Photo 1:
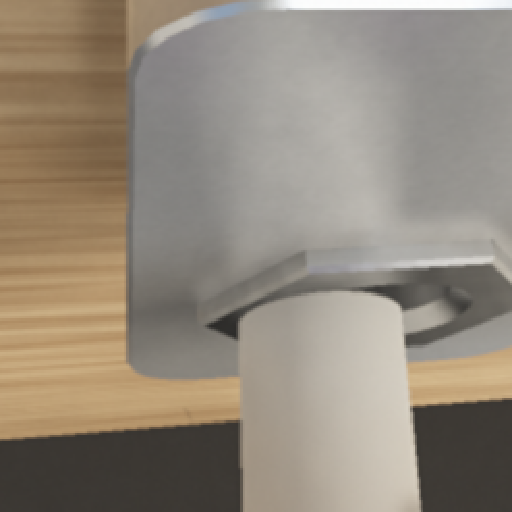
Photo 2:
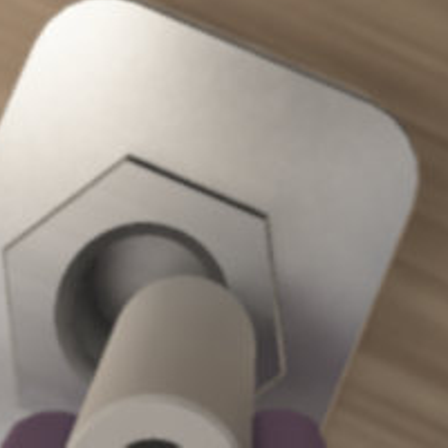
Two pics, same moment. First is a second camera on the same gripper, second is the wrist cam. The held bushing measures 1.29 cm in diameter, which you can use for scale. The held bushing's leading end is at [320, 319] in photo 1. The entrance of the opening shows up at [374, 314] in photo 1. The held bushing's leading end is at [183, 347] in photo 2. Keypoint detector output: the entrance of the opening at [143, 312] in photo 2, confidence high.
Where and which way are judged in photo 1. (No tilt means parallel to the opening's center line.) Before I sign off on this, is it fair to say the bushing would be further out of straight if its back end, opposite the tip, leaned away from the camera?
No
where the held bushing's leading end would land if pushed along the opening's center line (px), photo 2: [184, 345]

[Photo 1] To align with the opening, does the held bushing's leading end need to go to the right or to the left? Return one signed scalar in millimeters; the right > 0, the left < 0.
4.3

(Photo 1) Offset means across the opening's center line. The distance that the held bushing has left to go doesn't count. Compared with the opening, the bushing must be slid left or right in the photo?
Right

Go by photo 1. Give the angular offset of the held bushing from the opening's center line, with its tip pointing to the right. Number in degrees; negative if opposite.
1

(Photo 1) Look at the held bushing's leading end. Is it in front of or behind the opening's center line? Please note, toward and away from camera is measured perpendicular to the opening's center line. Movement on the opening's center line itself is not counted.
in front

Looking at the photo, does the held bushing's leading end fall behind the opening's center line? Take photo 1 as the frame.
no
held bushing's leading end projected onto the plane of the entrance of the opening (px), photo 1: [320, 313]
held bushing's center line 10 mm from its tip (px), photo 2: [174, 389]
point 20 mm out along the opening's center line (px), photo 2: [112, 383]
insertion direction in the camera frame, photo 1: [-0.13, -0.87, 0.47]

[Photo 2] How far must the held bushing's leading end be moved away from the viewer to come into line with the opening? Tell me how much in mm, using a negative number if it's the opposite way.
-1.6

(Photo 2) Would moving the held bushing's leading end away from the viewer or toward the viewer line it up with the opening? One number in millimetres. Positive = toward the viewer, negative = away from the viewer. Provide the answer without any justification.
1.6
